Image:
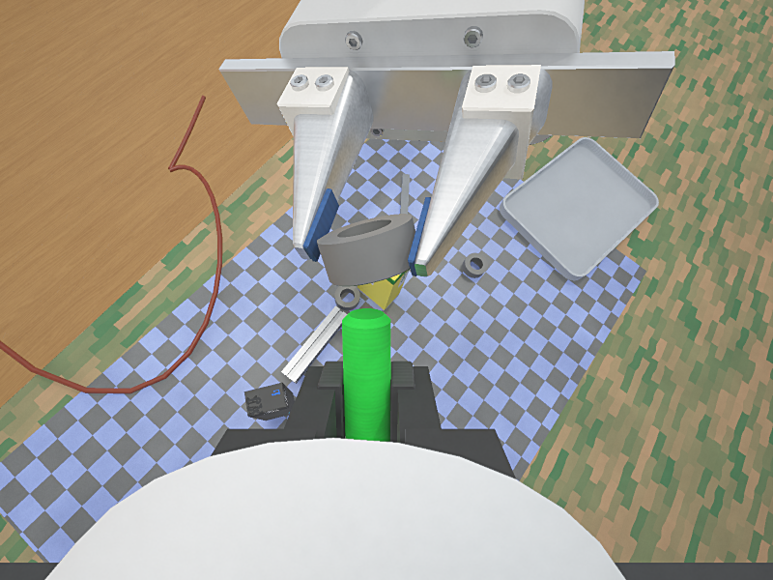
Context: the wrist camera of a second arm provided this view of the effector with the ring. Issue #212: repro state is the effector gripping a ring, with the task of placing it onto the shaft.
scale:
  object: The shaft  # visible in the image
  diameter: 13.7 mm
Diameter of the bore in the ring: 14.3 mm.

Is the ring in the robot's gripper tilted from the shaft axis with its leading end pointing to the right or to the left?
Right

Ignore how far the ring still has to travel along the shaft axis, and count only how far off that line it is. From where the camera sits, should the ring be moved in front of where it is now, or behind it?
behind

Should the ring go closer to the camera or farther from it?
Farther

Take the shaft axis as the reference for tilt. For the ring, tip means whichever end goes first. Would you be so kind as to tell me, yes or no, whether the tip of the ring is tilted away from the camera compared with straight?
Yes

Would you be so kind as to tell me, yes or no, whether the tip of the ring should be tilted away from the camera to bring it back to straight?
No
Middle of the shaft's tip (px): (366, 313)
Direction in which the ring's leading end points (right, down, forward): [0.24, 0.91, 0.33]
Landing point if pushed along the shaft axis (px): (375, 316)
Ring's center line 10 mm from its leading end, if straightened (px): (374, 229)
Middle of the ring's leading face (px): (375, 267)
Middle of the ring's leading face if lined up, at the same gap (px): (365, 266)
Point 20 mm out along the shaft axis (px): (365, 241)
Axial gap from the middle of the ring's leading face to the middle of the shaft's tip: 13.5 mm
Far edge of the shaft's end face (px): (366, 308)
